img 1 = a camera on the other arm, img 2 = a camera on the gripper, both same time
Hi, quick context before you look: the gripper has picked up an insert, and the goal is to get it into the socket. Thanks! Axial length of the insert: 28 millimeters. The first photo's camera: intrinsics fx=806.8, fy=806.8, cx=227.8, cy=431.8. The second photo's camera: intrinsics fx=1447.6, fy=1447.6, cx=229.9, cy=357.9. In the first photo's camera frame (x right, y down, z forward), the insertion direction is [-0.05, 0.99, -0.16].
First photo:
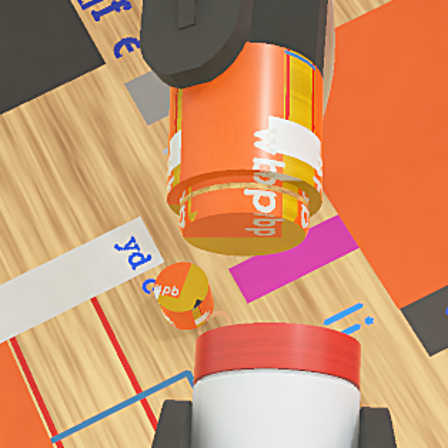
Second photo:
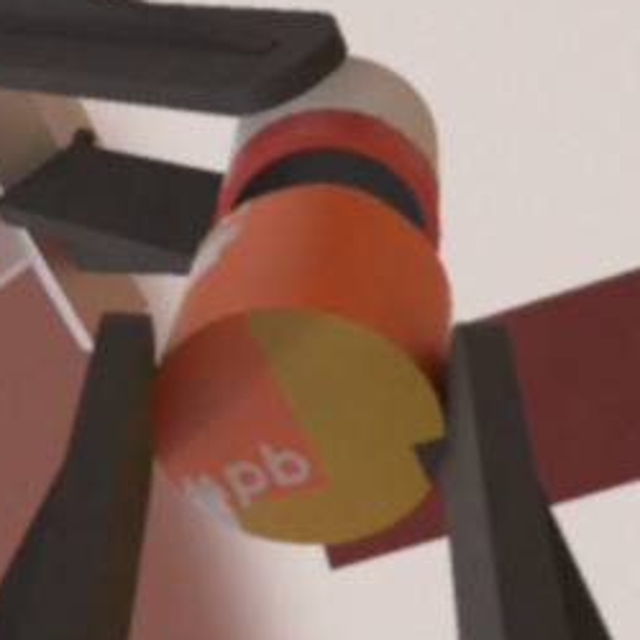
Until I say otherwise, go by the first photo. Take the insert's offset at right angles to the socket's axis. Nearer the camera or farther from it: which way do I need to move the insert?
Nearer the camera.
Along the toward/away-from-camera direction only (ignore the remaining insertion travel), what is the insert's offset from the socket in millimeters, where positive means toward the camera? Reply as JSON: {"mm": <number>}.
{"mm": -3.8}
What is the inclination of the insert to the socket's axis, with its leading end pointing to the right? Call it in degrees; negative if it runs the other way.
1
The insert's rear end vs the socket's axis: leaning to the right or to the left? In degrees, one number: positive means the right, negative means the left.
-1
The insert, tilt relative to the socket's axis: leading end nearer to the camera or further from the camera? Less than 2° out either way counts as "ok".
Further
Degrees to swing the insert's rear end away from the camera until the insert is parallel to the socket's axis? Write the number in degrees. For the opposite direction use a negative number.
3
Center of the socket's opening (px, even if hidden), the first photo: (277, 346)
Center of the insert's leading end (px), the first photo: (243, 235)
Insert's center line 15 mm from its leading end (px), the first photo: (245, 155)
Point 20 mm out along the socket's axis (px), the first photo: (282, 234)
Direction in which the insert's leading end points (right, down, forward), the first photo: [-0.02, 0.99, -0.11]
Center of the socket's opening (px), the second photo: (327, 236)
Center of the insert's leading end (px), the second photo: (325, 274)
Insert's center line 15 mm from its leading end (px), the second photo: (309, 353)
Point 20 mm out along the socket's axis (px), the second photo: (318, 327)
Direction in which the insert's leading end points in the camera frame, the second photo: [0.16, -0.57, 0.81]
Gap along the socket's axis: 21.2 mm
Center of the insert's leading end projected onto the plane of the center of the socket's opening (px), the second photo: (334, 181)
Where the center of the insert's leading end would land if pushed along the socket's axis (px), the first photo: (238, 351)
